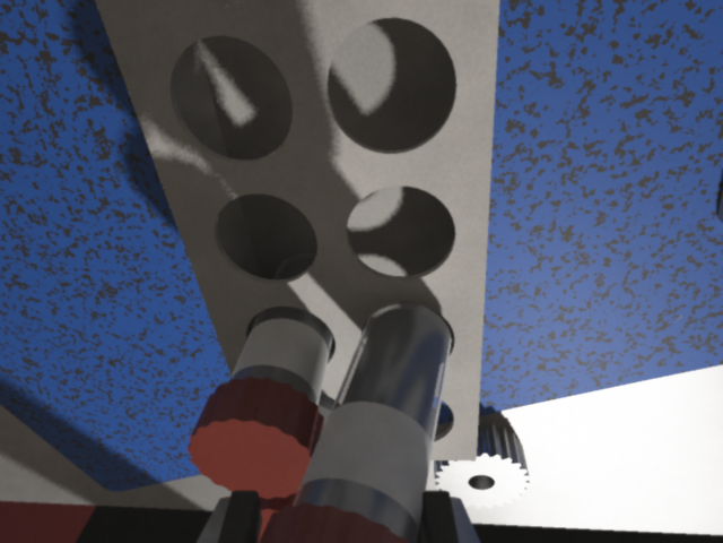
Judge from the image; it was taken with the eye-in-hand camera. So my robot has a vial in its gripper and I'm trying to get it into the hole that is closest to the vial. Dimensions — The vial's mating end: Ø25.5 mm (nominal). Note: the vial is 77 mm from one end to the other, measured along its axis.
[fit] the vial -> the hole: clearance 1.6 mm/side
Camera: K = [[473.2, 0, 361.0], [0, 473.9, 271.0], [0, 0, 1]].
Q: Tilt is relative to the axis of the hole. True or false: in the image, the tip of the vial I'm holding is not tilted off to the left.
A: True

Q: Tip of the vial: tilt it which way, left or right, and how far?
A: 10° to the left

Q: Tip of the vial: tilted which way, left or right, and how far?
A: 10° to the right

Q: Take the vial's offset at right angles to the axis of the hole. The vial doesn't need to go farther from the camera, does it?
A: Yes, it does.

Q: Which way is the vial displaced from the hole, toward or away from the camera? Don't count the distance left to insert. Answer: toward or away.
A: toward
